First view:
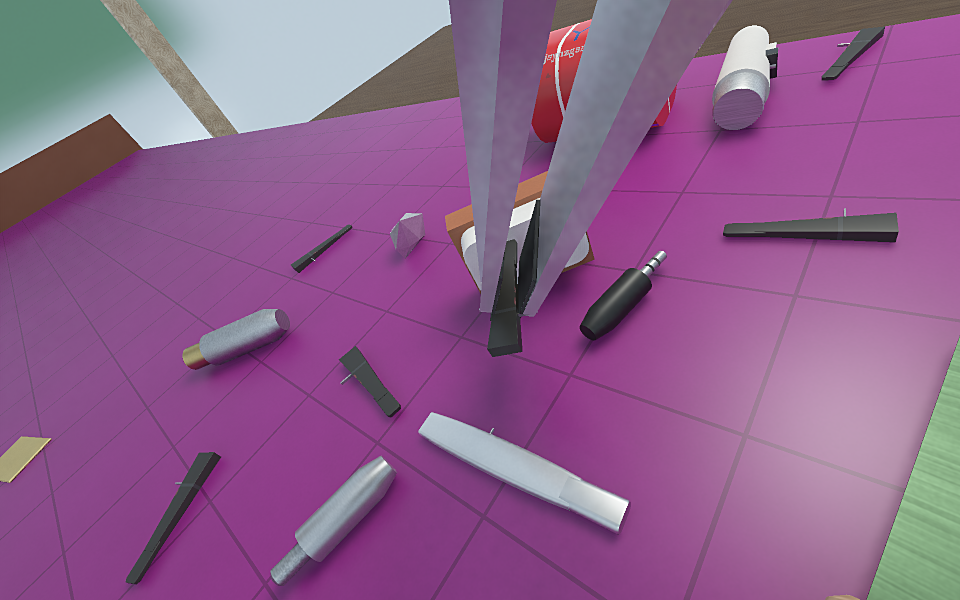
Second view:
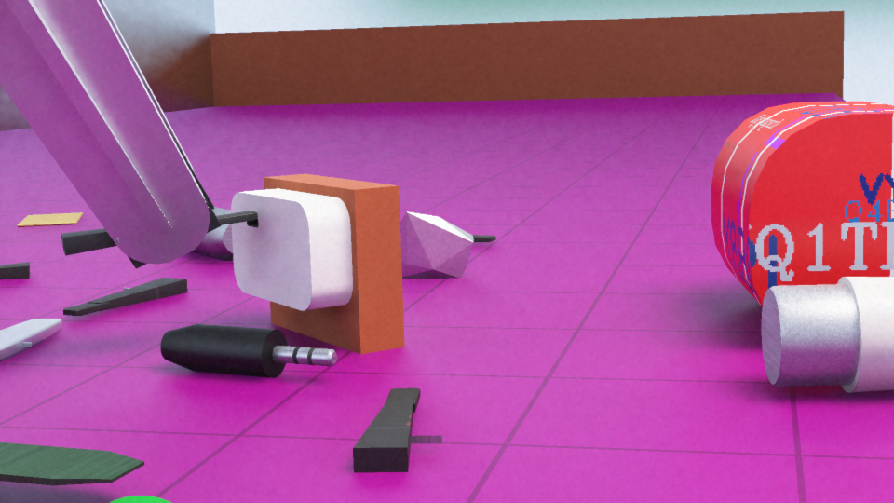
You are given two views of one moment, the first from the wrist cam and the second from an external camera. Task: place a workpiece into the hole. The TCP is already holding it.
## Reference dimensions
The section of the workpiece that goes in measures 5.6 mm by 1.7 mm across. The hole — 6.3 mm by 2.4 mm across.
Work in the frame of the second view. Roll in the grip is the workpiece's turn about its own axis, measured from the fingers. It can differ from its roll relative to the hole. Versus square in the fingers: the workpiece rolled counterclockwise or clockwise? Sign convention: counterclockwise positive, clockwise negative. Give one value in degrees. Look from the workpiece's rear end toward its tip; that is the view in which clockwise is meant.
27

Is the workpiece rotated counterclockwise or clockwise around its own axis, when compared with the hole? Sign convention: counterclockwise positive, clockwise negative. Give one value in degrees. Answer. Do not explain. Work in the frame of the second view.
1

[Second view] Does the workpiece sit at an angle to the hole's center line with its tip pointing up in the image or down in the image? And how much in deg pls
up, 3 degrees

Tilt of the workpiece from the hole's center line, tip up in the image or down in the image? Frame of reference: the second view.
up

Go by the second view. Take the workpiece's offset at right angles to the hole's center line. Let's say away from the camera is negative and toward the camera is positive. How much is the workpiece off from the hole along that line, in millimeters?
+4 mm

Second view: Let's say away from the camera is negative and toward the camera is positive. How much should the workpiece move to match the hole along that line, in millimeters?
-4 mm

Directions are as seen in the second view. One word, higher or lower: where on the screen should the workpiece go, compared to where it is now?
lower

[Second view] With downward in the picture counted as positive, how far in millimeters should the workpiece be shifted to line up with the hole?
+2 mm

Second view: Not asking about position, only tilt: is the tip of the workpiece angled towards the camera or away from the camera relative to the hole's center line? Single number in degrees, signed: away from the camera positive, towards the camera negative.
-15
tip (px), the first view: (508,242)
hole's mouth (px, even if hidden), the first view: (499,250)
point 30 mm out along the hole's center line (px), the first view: (516,306)
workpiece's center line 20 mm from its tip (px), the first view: (507,286)
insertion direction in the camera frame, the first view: [-0.13, -0.62, 0.77]
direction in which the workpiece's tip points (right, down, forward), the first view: [0.07, -0.75, 0.66]
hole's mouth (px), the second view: (252,221)
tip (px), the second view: (255,214)
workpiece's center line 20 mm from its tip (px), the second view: (168,228)
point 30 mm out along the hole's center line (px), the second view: (128,234)
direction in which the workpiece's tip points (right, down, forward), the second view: [0.94, -0.16, 0.30]
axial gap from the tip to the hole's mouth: 1 mm
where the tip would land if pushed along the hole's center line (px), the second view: (259,214)
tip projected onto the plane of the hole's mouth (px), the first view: (508,240)
